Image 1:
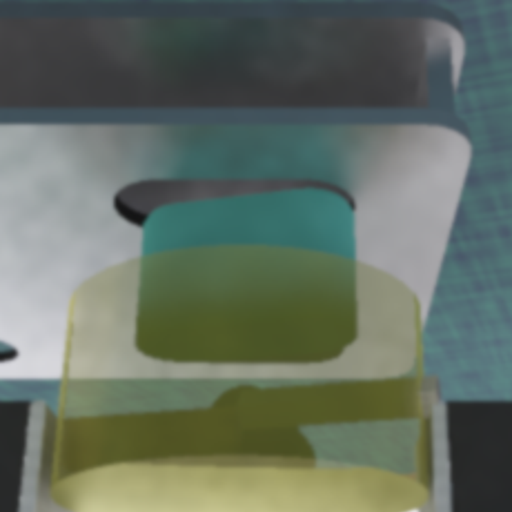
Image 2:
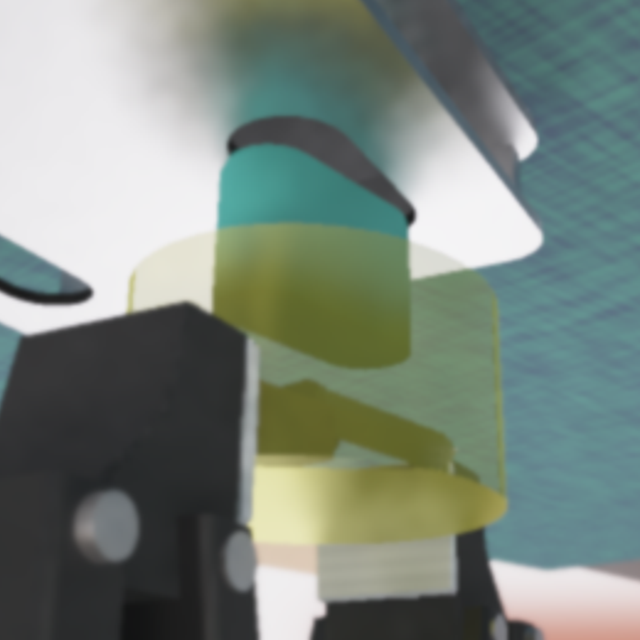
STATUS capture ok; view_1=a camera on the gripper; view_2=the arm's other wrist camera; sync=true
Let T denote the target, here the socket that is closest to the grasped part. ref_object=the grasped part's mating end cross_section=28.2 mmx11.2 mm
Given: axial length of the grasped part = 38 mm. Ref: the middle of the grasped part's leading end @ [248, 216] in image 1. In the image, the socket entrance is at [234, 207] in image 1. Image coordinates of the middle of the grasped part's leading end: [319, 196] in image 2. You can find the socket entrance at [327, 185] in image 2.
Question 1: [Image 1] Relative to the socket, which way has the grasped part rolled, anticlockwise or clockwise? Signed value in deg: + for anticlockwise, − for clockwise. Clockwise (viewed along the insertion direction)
13
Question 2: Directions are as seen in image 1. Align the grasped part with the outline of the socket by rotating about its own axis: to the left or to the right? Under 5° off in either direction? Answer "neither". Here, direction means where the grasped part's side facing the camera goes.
Right
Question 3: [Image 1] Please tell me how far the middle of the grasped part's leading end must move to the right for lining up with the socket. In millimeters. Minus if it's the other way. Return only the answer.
-1.8
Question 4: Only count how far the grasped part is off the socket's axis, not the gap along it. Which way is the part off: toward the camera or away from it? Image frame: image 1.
Away from the camera, 1.9 mm.
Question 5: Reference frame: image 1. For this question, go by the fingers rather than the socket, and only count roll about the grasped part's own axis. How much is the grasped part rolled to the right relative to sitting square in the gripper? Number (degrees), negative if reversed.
-13
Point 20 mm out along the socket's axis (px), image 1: [229, 353]
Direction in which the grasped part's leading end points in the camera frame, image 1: [0.00, -0.93, 0.36]
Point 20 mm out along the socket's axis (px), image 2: [323, 344]
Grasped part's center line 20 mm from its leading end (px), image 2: [316, 353]
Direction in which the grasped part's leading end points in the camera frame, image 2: [0.00, -0.93, 0.36]
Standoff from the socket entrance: 0.2 mm
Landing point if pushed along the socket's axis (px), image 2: [319, 194]
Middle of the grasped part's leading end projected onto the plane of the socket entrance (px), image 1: [248, 215]
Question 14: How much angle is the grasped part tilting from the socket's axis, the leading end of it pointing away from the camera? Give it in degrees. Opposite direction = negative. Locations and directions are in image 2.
0
